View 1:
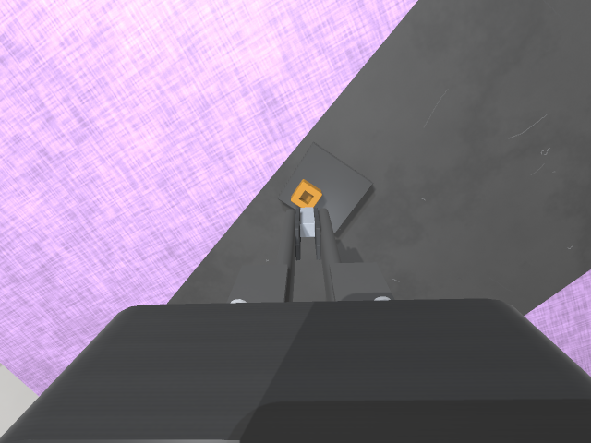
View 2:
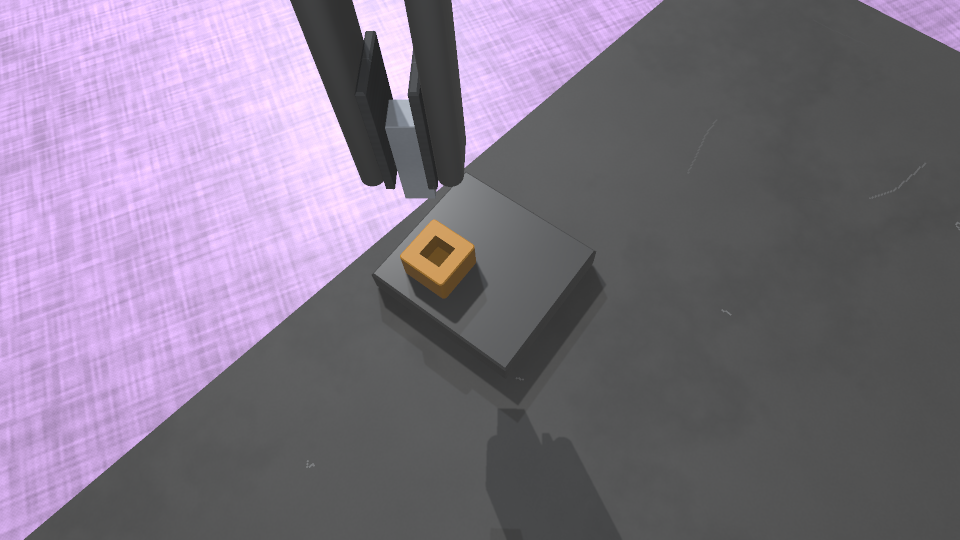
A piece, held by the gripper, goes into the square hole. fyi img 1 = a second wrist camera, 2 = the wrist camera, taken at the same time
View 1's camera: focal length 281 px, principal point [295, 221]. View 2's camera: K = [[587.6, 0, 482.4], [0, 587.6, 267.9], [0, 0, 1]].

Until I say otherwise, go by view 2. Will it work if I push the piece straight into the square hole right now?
Not yet. Twist the piece 35° clockwise, as seen from its back end. Then slide it straight in.
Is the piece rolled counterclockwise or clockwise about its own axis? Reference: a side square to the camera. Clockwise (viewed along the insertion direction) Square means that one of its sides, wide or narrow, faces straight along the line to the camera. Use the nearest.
Clockwise
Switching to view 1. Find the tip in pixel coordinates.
[306, 213]
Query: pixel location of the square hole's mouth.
[306, 197]
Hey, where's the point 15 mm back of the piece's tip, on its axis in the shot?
[307, 221]
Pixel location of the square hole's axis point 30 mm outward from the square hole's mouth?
[306, 209]
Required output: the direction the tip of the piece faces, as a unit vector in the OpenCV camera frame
[0.03, -0.35, 0.94]
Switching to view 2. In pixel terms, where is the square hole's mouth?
[437, 251]
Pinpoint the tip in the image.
[421, 186]
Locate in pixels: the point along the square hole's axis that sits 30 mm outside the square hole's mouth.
[425, 201]
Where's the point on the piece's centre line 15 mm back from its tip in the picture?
[413, 151]
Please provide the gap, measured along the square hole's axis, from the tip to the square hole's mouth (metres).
0.0372
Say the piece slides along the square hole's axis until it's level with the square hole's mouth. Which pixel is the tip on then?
[437, 250]
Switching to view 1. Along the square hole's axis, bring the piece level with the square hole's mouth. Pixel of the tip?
[306, 197]
